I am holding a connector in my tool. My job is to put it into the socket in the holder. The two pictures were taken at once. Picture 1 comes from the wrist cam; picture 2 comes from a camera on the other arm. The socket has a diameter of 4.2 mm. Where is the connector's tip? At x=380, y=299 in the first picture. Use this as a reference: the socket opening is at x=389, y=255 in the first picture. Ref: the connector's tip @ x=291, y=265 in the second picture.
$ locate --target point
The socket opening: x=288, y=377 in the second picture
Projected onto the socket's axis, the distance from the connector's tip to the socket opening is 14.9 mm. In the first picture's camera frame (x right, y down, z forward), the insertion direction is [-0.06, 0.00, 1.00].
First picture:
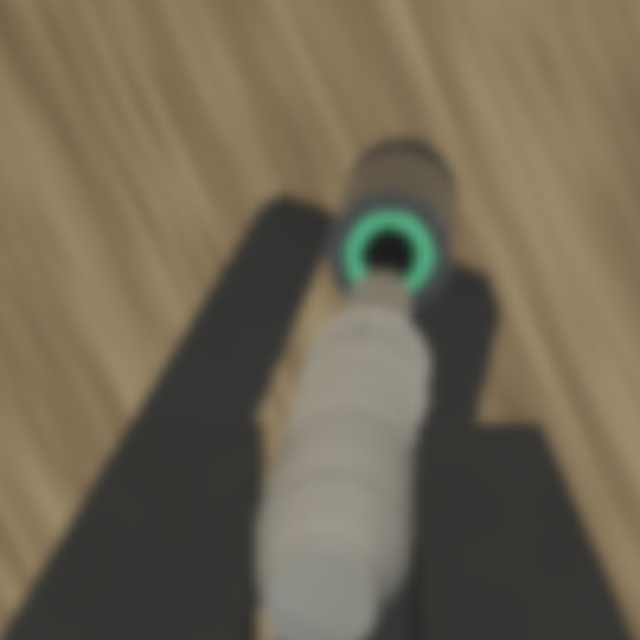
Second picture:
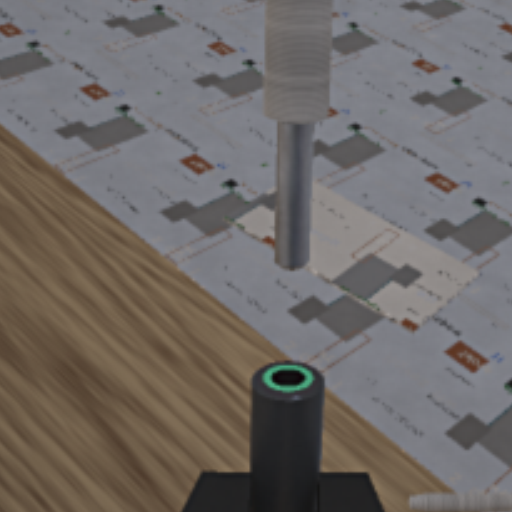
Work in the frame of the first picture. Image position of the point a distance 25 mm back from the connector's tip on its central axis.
x=361, y=398
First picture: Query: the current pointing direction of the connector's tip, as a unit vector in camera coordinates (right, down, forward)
[-0.06, 0.00, 1.00]
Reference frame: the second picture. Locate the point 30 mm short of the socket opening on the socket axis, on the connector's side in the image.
x=295, y=139
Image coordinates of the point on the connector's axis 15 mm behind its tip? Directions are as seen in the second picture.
x=295, y=140
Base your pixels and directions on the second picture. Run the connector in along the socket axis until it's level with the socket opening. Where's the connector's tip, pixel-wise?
x=288, y=377
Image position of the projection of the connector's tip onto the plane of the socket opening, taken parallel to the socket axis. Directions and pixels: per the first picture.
x=389, y=254
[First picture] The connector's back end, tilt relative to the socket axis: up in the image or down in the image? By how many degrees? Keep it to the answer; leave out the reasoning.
0°
